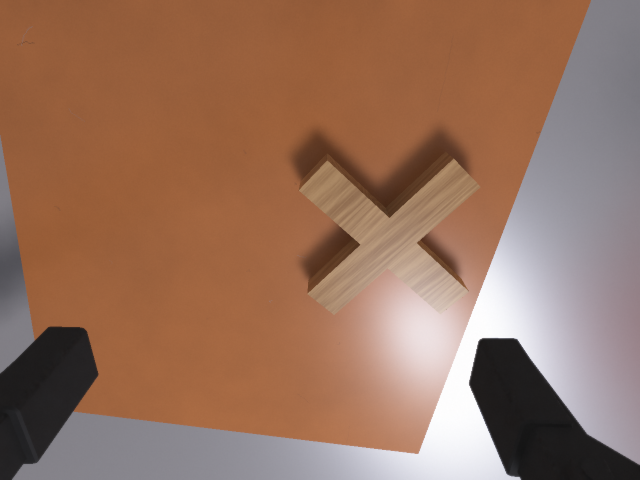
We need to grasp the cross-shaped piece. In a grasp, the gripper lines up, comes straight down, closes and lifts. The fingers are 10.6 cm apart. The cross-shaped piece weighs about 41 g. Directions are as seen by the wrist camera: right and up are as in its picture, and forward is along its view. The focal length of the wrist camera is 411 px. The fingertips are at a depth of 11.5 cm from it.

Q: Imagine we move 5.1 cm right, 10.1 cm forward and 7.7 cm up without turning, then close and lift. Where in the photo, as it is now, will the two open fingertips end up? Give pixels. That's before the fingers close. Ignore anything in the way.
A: (296, 153) and (498, 158)

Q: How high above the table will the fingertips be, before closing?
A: 0.6 cm

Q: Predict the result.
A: It slips out as the fingers close.

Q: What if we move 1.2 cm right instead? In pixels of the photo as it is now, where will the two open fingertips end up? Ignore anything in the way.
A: (135, 352) and (514, 362)

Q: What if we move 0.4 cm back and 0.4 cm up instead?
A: (86, 339) and (477, 349)

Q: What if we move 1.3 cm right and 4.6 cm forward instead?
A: (192, 320) and (462, 326)

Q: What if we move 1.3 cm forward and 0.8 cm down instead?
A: (116, 368) and (457, 376)

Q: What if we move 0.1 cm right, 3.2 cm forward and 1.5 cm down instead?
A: (146, 369) and (442, 377)

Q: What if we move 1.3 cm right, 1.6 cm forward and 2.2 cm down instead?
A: (162, 407) and (493, 416)

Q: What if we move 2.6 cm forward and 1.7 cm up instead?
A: (135, 281) and (444, 288)
